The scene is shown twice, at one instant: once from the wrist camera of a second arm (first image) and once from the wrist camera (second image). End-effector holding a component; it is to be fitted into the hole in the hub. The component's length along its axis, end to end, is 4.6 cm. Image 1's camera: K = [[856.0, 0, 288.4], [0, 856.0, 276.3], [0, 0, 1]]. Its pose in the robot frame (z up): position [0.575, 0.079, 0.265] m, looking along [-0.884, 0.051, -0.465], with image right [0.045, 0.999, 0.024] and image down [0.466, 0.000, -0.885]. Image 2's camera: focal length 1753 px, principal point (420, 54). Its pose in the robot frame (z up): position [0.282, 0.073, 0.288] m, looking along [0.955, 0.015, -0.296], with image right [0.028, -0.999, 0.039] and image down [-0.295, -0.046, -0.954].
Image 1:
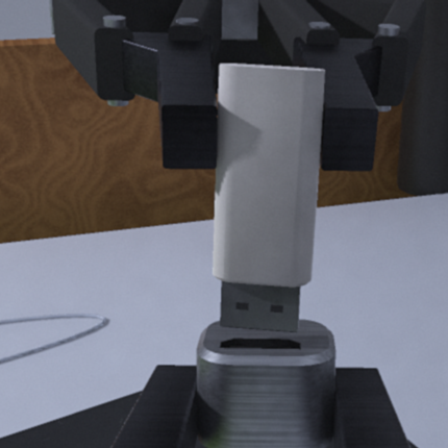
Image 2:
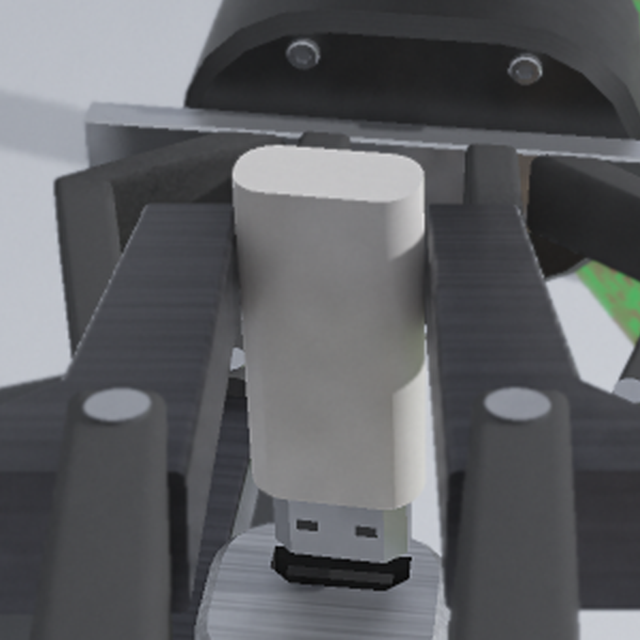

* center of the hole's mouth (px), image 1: (260, 343)
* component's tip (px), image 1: (259, 326)
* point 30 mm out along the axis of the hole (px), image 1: (261, 181)
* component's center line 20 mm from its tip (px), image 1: (265, 218)
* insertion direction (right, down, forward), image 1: [-0.01, 0.96, 0.28]
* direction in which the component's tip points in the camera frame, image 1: [-0.05, 0.96, 0.28]
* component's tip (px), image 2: (342, 544)
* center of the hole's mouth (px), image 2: (340, 569)
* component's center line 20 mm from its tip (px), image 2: (336, 393)
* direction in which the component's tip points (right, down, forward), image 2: [0.01, 0.88, 0.48]
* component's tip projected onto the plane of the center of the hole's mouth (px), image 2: (341, 568)
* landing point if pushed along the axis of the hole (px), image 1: (259, 343)

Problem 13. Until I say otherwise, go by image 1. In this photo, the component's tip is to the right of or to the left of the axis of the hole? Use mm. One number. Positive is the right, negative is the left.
-0.2

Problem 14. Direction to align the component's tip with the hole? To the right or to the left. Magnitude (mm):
0.2 mm right

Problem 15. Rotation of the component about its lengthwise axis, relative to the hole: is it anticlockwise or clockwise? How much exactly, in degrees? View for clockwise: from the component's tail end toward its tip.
4 degrees clockwise

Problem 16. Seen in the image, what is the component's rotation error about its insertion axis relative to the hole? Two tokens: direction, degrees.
clockwise 4

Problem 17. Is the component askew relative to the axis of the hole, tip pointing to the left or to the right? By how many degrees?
2 degrees left

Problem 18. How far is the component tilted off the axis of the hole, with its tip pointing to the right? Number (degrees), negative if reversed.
-2

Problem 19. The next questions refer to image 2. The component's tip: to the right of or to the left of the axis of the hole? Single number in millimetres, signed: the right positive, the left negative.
0.2
